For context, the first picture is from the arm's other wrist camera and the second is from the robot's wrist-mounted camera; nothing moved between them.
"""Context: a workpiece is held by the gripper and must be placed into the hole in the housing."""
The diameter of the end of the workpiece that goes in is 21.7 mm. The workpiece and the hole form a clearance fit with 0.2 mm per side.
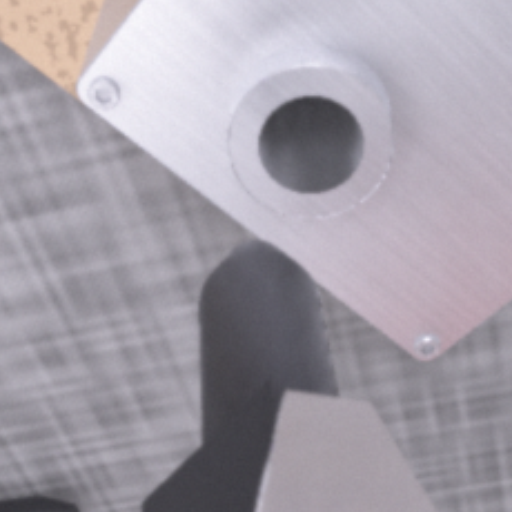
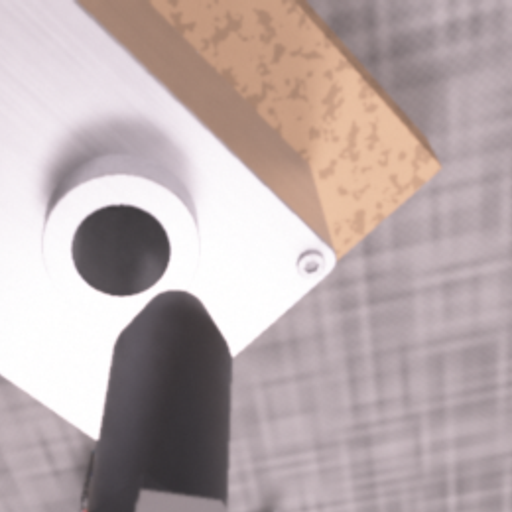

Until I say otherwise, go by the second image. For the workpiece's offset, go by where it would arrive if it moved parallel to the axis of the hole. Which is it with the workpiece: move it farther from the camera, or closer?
Move it farther from the camera, 5.7 mm.
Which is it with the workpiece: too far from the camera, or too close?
Too close to the camera, 5.7 mm.
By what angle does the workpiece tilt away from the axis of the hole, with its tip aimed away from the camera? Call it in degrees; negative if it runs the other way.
-4
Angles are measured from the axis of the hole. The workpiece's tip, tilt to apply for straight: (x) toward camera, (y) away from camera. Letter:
y
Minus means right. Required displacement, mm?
10.8 mm
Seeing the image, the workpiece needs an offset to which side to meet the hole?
The left
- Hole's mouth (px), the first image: (311, 146)
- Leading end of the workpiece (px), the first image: (255, 268)
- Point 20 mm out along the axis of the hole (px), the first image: (312, 198)
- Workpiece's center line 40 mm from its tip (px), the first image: (269, 399)
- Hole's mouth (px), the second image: (121, 252)
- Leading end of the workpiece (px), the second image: (175, 316)
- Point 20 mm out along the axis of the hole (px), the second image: (119, 301)
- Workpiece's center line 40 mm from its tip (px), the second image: (161, 467)
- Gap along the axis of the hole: 3.51 cm
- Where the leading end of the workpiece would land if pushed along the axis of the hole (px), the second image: (171, 226)
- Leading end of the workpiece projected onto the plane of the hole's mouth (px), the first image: (259, 172)
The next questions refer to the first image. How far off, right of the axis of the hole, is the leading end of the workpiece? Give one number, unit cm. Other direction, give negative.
-1.07
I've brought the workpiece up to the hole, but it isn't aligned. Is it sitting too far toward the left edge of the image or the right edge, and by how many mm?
The left edge, 10.7 mm
